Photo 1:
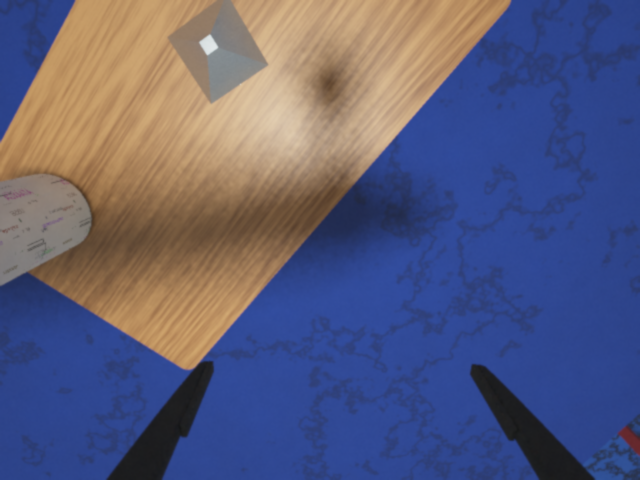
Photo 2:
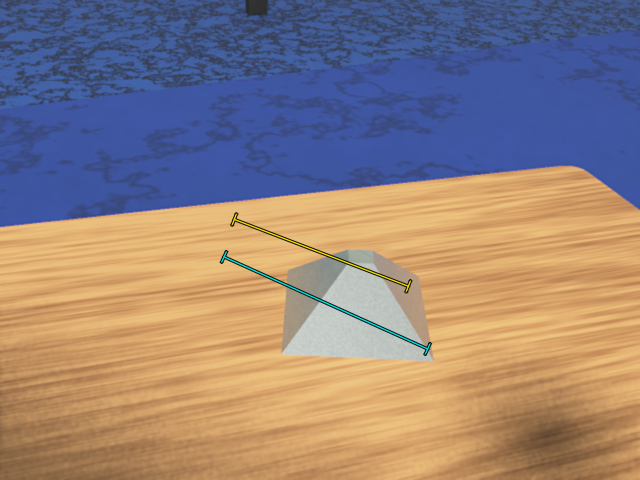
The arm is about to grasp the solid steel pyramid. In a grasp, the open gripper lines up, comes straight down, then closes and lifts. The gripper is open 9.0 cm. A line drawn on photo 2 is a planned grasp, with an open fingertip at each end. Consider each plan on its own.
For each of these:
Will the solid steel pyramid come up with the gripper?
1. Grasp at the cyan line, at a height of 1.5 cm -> No.
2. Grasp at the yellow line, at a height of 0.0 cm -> No.
